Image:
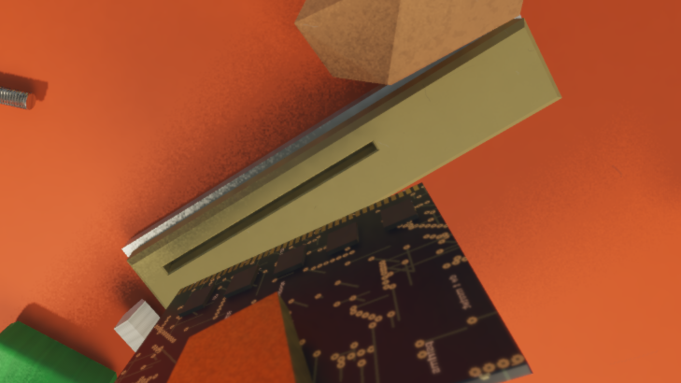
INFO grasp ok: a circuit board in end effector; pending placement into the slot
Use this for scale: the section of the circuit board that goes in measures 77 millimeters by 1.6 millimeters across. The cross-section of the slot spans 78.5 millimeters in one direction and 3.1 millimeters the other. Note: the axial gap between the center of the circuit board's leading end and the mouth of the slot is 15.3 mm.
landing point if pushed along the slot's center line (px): [289, 219]
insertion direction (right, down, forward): [0.02, -0.25, 0.97]
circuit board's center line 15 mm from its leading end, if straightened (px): [295, 271]

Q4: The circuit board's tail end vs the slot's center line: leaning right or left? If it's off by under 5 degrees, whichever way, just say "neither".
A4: left

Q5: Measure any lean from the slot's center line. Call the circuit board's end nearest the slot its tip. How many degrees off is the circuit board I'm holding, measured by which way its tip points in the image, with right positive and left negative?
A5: 10°
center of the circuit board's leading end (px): [291, 242]

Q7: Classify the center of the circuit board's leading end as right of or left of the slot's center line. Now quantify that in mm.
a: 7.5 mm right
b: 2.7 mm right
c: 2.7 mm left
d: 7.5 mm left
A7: a

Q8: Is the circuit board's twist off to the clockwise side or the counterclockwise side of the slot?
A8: clockwise

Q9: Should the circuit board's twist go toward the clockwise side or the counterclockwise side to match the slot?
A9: counterclockwise
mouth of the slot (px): [265, 210]
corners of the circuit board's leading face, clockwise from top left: [185, 286], [415, 184], [418, 190], [187, 291]

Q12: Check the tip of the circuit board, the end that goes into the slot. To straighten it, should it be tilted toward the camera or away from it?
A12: Toward the camera

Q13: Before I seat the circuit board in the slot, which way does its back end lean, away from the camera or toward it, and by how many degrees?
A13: Toward the camera, by 3 degrees.
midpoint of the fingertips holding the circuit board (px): [253, 341]
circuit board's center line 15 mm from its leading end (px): [284, 268]
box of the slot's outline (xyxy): [163, 142, 376, 273]

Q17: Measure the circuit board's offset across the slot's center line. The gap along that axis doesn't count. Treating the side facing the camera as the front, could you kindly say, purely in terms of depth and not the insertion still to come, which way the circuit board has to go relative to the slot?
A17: Toward the front

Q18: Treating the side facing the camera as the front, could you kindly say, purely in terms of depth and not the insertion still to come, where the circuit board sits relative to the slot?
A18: Behind it
